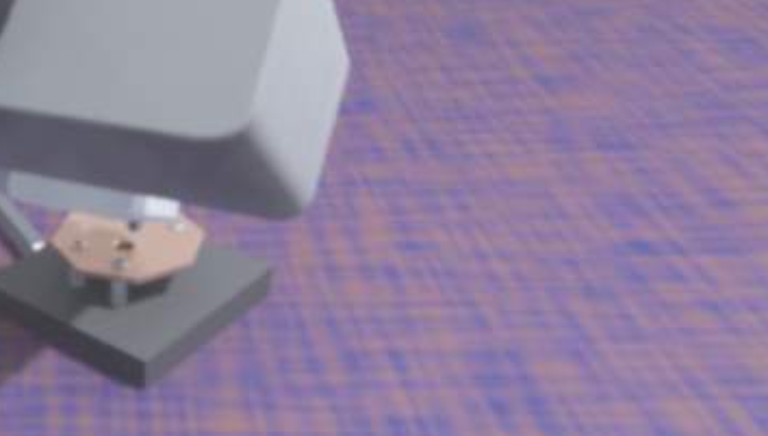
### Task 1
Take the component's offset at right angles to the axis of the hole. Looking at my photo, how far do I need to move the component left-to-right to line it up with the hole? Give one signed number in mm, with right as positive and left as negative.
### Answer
-3 mm

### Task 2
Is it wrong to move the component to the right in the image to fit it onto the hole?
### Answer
Yes

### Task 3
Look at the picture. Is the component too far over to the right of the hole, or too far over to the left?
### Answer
right
